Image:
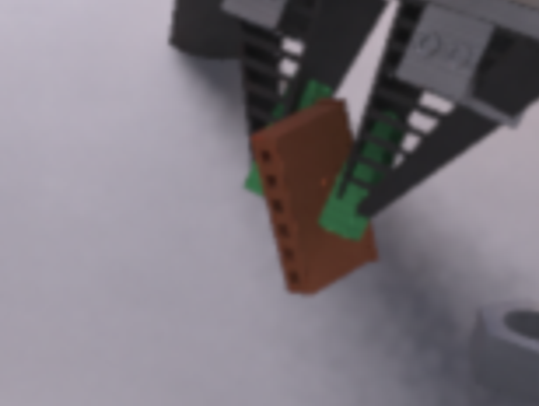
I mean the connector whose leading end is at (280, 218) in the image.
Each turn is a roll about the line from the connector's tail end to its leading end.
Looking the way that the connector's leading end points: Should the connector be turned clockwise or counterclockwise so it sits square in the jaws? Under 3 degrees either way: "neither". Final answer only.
Counterclockwise
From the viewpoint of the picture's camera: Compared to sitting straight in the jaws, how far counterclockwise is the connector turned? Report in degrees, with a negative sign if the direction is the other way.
18.7
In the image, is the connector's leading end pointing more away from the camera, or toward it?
Toward
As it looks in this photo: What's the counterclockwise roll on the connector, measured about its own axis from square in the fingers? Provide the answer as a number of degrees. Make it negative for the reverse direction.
18.7
